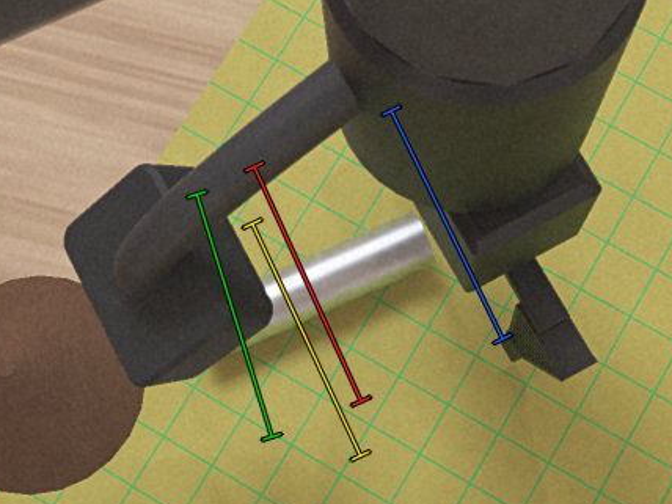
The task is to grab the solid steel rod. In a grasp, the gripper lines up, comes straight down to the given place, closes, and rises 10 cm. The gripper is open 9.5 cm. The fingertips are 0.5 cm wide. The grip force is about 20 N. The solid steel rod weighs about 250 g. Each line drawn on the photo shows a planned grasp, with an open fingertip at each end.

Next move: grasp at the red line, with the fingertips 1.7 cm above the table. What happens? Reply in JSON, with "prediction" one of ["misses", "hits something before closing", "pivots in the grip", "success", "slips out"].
{"prediction": "slips out"}
